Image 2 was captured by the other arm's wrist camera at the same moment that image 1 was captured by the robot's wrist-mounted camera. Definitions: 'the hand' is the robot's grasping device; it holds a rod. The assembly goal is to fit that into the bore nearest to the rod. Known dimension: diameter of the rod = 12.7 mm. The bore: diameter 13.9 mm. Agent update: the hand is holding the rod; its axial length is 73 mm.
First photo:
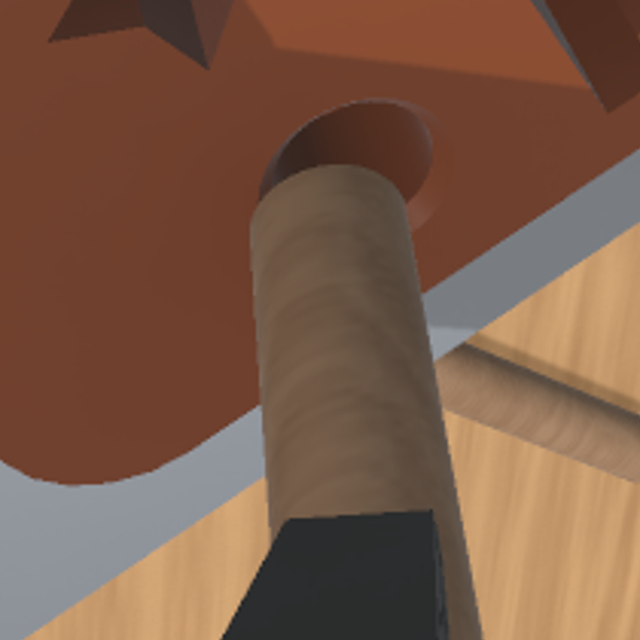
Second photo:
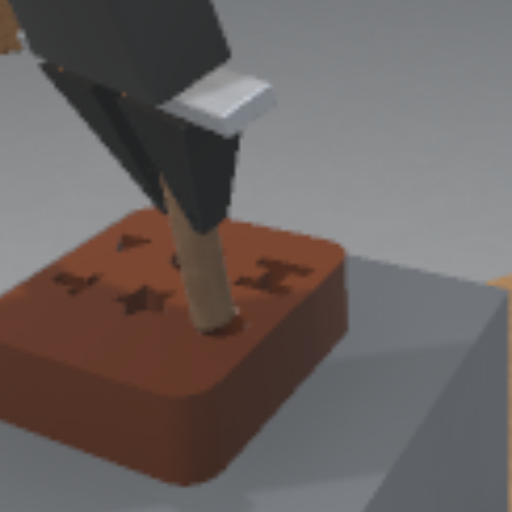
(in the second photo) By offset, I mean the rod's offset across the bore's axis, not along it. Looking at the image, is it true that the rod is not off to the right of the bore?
Yes
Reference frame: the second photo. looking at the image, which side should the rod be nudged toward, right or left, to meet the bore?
right
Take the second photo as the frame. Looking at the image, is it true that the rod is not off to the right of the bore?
Yes
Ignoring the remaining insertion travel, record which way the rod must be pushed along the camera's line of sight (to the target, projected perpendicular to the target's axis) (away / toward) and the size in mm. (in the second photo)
Away, 2.0 mm
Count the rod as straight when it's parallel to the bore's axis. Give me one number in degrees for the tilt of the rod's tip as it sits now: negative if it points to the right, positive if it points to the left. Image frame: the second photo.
-7°
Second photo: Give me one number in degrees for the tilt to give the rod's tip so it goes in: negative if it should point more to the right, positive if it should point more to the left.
+7°
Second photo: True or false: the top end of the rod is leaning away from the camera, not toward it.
False
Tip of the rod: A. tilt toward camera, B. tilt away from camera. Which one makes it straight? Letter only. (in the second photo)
A
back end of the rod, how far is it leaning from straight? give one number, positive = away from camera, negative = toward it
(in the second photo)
-4°
